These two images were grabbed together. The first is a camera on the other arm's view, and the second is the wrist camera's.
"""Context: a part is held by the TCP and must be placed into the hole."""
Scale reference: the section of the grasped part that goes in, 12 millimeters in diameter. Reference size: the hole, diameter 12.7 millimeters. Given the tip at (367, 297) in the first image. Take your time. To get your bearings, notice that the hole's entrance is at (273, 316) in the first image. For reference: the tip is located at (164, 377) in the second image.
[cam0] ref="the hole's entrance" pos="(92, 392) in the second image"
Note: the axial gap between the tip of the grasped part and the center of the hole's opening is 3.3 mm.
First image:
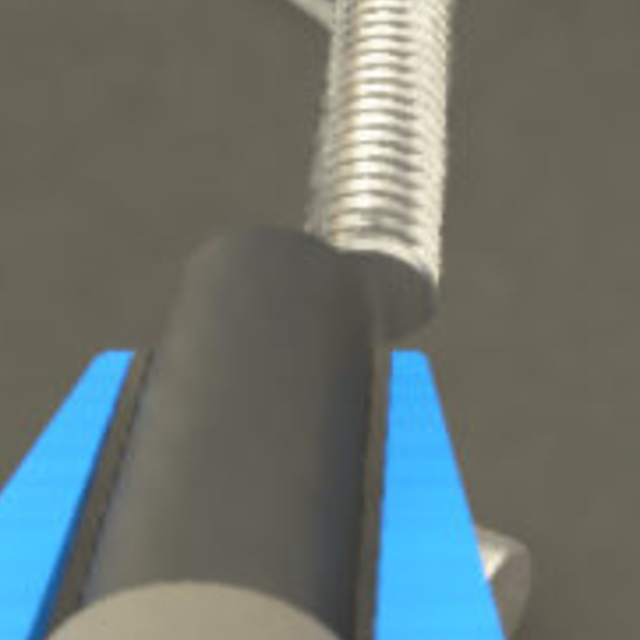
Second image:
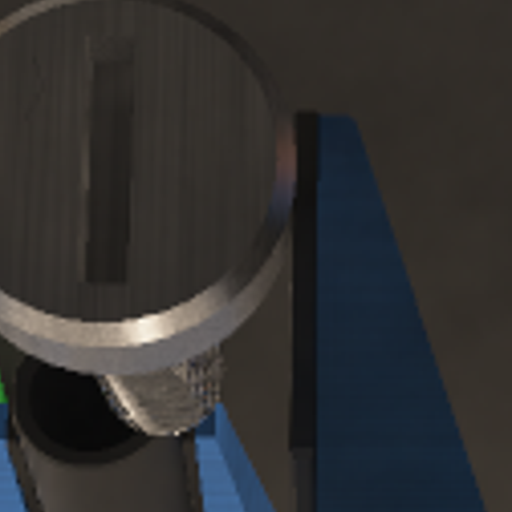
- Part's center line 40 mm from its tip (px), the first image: (395, 10)
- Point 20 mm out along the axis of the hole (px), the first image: (293, 209)
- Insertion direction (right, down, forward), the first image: [0.00, 0.54, -0.84]
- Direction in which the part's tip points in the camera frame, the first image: [-0.04, 0.75, -0.66]
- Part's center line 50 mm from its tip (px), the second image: (132, 255)
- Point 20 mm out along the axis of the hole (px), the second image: (69, 296)
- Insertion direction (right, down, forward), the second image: [0.02, 0.54, 0.84]
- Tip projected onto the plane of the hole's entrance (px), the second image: (166, 391)
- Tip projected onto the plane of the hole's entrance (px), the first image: (365, 317)

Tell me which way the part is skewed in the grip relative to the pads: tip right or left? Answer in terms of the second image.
Left

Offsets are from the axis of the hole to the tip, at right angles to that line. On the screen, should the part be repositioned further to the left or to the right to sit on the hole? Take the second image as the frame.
It should be repositioned further to the left.

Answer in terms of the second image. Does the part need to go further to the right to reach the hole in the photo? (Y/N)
N

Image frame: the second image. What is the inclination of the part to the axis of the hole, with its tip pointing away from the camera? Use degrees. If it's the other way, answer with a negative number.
+16

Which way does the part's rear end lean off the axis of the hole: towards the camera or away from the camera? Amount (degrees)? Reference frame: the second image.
Towards, 16°
